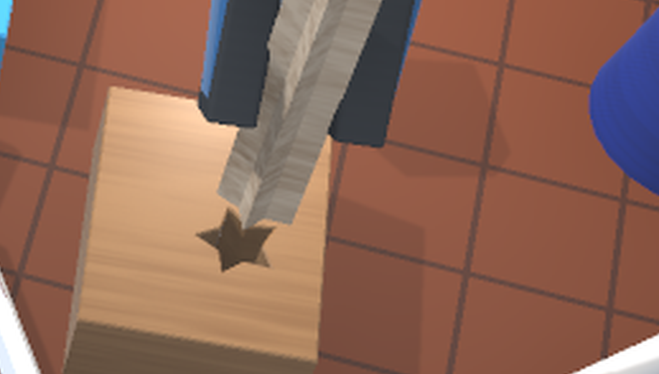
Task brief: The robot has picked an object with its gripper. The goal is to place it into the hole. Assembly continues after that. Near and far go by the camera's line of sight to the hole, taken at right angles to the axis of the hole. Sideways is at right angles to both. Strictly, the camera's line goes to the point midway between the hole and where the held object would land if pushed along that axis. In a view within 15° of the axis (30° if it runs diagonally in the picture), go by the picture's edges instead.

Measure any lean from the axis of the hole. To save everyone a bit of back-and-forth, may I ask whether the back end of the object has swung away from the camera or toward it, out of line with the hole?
Toward
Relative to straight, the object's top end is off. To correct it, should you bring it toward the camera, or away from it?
away
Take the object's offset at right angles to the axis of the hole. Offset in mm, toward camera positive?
8 mm
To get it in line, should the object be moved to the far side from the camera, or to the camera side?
To the far side from the camera, 8 mm.
